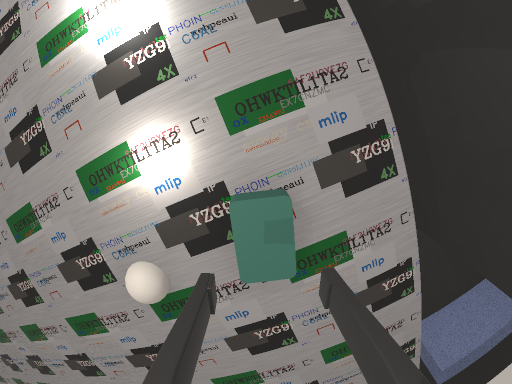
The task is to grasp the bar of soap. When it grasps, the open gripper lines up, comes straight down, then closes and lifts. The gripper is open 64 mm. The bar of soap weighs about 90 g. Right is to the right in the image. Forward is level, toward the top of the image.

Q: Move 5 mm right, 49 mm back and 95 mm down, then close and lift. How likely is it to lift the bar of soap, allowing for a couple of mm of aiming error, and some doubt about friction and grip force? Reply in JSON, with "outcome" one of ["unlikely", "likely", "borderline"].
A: {"outcome": "likely"}
